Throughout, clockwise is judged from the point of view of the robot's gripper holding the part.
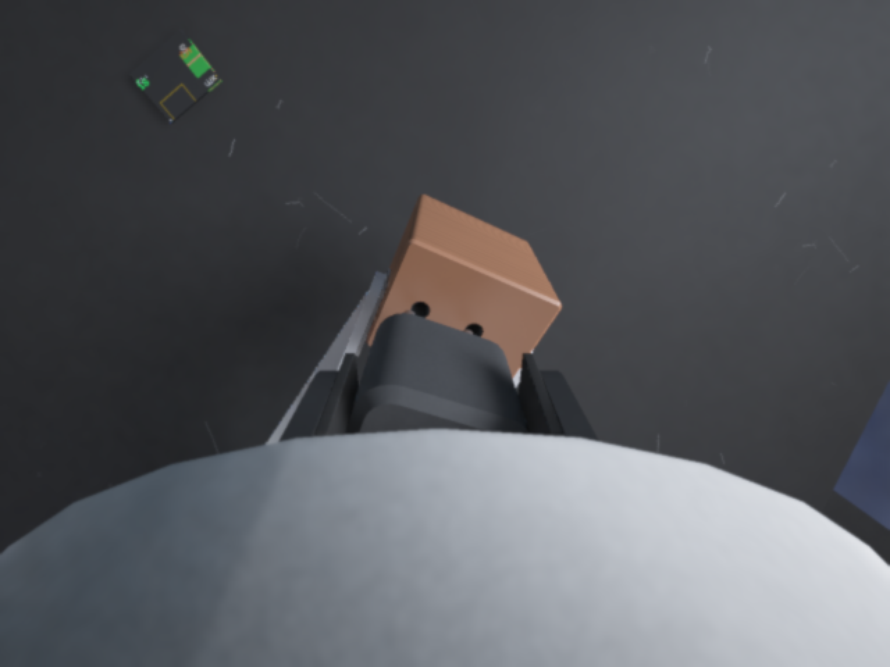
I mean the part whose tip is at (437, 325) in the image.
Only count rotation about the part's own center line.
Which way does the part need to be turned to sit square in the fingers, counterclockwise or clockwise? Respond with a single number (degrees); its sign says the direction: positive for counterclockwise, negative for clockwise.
+21
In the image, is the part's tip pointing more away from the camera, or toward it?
away
